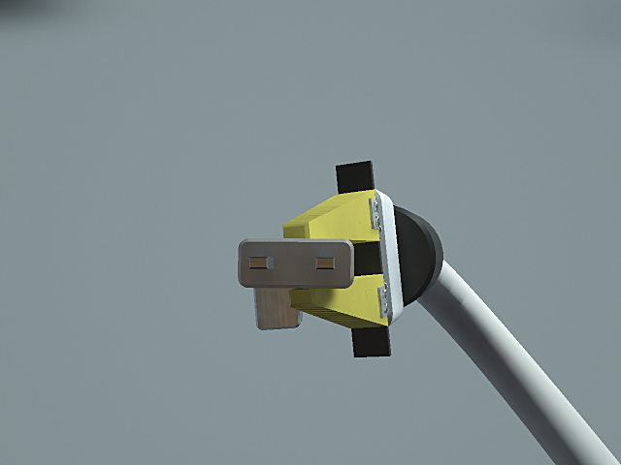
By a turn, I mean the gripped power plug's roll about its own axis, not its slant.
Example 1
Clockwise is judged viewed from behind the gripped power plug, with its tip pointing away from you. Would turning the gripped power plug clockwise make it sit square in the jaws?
Yes

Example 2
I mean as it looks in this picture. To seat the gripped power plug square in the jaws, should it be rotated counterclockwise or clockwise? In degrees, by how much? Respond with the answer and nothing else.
Counterclockwise, 6°
